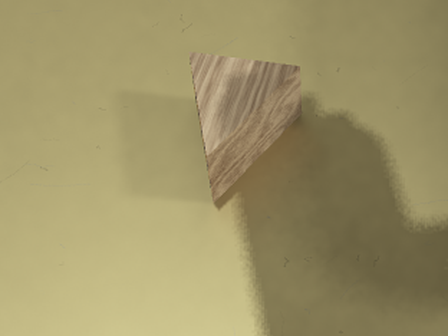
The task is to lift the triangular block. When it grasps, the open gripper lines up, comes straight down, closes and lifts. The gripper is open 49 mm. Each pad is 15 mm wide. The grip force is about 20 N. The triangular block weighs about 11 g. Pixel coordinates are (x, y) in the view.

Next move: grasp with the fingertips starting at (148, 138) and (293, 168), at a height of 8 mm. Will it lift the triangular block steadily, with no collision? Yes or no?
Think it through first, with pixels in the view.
Way in: clear.
The fingers overlap it by 14 mm from their tips.
Width at the pads: 19 mm
Once gripped, the pads press on it about 25° from head-on.
Weight: about 11 g
Center of mass: (234, 113), 15 mm horizontally from the middle of where it's gripped
The pads can hold that.
Answer: Yes
